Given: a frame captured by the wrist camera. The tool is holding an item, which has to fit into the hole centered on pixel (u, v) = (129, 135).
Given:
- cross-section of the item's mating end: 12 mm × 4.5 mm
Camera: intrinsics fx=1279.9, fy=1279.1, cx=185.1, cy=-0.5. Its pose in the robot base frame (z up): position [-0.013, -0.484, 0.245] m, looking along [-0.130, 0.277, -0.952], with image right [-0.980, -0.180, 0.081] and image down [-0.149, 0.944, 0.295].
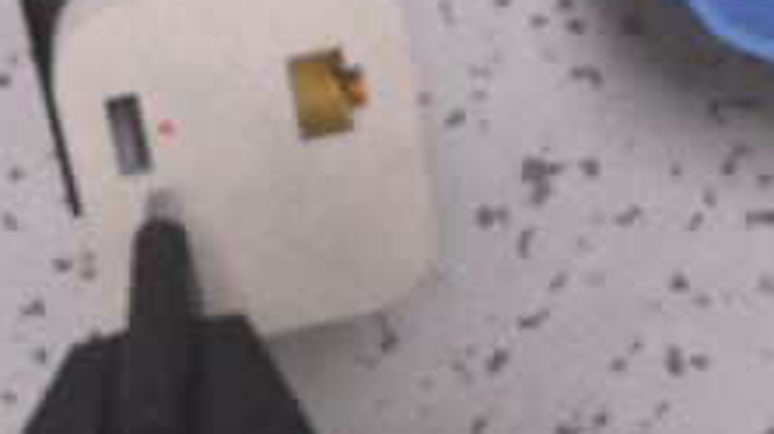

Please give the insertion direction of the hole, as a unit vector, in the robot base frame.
[0.00, 0.00, -1.00]

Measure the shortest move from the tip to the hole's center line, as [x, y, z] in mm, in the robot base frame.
[7.8, -12.0, 0.0]

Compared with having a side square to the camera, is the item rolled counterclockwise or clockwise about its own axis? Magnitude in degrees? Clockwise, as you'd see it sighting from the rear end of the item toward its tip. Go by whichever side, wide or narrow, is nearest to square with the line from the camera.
counterclockwise, 14 degrees

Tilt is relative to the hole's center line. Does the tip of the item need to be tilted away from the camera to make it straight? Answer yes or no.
yes

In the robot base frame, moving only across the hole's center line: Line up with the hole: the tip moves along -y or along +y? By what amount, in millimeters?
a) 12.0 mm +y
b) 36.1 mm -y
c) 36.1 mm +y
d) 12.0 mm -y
d

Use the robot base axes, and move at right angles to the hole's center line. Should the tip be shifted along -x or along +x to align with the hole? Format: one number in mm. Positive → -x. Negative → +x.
-7.8

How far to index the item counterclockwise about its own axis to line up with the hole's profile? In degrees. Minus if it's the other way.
-1

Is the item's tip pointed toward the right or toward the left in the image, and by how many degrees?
Toward the right, 5°

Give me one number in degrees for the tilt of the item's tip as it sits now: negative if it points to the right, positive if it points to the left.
-5°

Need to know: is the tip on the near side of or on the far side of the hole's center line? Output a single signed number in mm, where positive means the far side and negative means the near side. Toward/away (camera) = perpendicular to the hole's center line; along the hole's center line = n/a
13.7

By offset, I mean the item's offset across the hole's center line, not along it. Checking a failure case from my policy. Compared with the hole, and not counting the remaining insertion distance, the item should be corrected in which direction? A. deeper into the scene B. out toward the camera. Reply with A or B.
B

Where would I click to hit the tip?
[169, 224]

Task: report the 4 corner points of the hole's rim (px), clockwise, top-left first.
[103, 99], [136, 92], [154, 171], [121, 178]

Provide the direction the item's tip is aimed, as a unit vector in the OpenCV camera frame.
[0.00, -0.33, 0.94]

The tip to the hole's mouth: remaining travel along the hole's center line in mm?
1.6 mm

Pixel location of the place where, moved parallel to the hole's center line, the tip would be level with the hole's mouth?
[168, 219]

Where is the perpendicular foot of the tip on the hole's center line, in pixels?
[129, 140]
